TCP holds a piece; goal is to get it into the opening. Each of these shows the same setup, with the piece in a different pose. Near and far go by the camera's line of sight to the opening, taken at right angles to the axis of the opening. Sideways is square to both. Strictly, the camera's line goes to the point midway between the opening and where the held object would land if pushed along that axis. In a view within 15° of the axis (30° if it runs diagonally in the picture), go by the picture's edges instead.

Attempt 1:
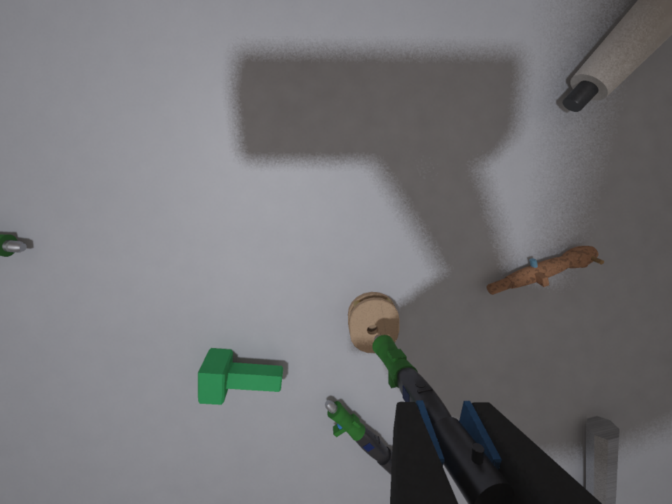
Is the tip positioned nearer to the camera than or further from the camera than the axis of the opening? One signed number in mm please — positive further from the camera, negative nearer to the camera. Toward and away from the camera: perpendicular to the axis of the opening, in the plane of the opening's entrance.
-3

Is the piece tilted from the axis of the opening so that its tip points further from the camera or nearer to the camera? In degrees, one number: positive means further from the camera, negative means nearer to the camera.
2.4
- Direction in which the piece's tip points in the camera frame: [-0.21, -0.23, 0.95]

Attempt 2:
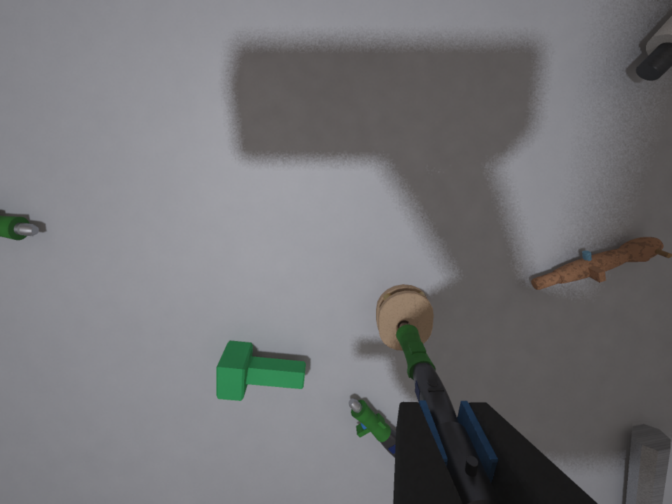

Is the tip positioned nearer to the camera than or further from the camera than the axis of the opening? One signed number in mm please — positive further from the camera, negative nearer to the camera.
0

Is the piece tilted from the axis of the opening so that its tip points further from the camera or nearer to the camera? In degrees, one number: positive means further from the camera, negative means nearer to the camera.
0.0
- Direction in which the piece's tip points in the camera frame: [-0.01, -0.35, 0.94]
